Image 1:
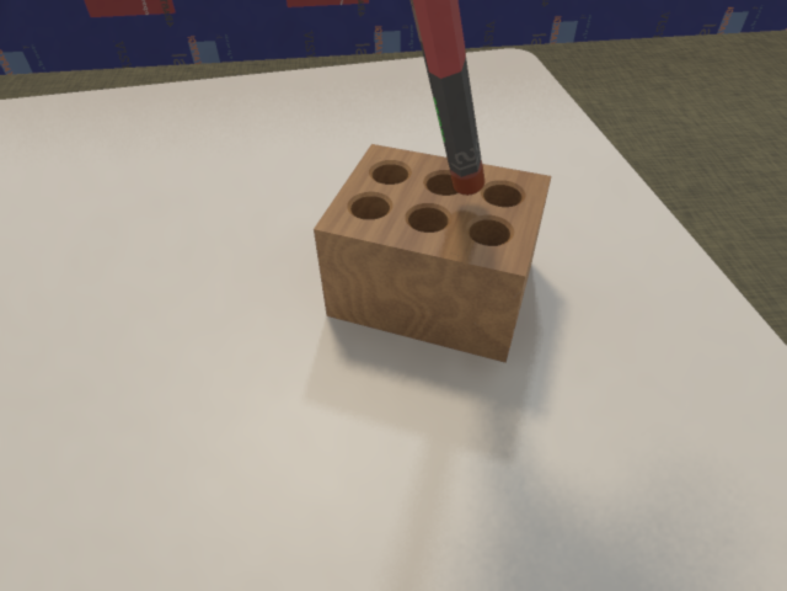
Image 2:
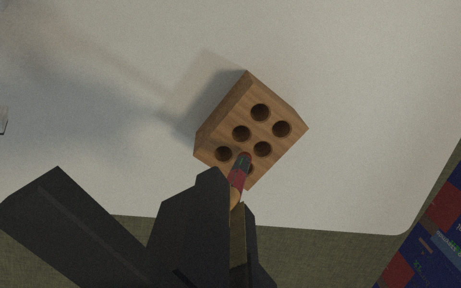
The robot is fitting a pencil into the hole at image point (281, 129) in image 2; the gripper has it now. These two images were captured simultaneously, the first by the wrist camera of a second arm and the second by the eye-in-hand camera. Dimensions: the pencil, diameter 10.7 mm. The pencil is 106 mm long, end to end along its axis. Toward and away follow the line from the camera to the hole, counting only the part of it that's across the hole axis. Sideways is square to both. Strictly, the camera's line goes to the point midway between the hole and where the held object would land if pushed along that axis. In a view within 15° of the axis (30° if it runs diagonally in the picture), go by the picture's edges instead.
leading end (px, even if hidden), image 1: [469, 184]
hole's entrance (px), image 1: [390, 171]
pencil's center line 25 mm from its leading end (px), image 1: [459, 132]
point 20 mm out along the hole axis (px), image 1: [389, 123]
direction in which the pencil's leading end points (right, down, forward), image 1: [0.23, 0.44, 0.87]
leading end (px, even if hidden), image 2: [244, 158]
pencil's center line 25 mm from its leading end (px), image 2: [241, 166]
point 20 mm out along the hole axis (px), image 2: [287, 141]
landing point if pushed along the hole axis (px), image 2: [243, 153]
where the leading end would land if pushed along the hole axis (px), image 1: [467, 203]

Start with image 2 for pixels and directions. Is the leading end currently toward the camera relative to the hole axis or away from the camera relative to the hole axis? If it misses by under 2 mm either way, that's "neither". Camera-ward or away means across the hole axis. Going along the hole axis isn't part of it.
away

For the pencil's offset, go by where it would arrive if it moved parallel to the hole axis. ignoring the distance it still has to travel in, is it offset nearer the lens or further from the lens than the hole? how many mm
further from the lens, 8.1 mm

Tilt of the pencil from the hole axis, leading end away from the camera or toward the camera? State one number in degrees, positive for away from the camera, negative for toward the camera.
20

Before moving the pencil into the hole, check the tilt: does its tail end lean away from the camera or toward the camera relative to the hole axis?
toward
